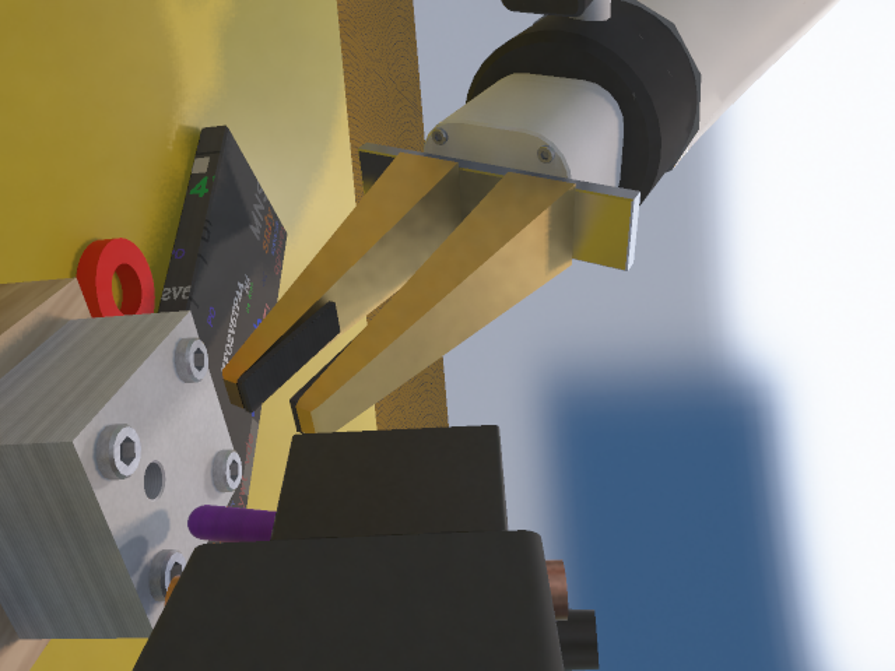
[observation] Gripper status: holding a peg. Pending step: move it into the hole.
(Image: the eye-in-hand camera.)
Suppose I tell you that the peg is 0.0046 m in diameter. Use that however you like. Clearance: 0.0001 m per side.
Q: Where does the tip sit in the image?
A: (192, 520)
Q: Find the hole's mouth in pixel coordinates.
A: (154, 480)
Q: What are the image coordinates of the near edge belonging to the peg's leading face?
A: (186, 520)
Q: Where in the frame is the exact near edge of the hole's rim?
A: (144, 480)
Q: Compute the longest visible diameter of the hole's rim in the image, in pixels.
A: 37 px
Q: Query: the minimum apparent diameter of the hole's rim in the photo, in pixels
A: 19 px
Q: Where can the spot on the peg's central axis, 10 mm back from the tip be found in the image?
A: (251, 527)
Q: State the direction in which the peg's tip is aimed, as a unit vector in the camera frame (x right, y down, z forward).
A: [-0.91, 0.02, 0.41]
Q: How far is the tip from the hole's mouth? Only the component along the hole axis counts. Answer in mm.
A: 3.4 mm
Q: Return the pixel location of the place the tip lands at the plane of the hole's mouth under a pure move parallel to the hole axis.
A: (169, 521)
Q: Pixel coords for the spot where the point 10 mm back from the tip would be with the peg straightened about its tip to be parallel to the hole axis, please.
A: (262, 518)
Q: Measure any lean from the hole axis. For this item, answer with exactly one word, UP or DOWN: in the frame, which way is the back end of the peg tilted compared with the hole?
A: DOWN
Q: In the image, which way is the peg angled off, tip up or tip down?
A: Tip up
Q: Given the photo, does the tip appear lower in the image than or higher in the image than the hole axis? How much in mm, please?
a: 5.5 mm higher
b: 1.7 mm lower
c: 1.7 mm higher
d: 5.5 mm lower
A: d
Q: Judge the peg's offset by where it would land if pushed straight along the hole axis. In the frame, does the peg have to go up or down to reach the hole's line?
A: It has to go up in the frame.
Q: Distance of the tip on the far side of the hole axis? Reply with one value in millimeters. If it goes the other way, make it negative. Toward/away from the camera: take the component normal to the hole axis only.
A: 4.2
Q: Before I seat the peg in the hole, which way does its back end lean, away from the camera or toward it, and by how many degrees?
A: Toward the camera, by 15 degrees.
